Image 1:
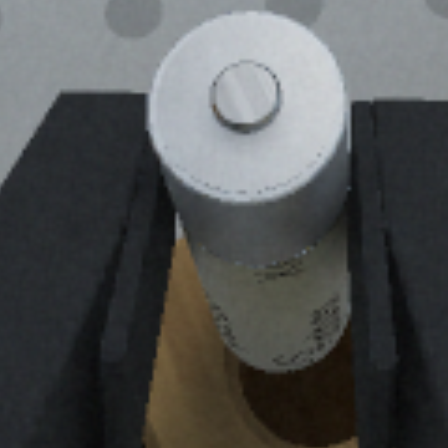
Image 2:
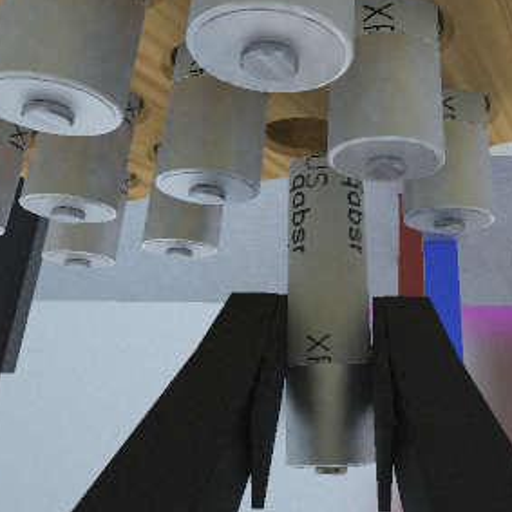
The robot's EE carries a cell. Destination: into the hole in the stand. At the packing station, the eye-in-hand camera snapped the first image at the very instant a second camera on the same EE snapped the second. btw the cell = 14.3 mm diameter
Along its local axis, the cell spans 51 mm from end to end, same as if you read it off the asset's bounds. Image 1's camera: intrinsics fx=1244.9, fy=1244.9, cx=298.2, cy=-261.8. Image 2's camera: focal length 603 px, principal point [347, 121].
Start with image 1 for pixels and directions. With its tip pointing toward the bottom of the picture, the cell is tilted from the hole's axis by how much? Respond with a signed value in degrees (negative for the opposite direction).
0
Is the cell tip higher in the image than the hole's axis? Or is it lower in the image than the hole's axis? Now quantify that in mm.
4.9 mm higher
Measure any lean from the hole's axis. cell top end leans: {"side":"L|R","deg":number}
{"side":"L","deg":3}
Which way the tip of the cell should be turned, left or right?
It should be turned to the left.
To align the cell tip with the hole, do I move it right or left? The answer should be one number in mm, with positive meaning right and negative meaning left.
3.5
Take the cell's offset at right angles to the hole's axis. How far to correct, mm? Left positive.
-3.5 mm
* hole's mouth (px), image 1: [315, 356]
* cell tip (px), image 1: [281, 296]
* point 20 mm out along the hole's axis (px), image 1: [321, 303]
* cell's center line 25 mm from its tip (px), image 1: [267, 216]
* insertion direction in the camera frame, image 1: [-0.02, 0.62, 0.78]
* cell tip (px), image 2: [325, 166]
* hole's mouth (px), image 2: [306, 139]
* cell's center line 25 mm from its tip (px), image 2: [328, 300]
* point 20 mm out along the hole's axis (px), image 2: [300, 245]
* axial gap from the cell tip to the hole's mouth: 3.4 mm
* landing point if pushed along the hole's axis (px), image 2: [326, 150]
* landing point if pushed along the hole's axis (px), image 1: [281, 305]
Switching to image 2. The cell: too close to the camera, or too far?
Too far
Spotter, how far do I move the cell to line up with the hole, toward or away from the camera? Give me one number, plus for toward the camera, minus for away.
+4.6 mm
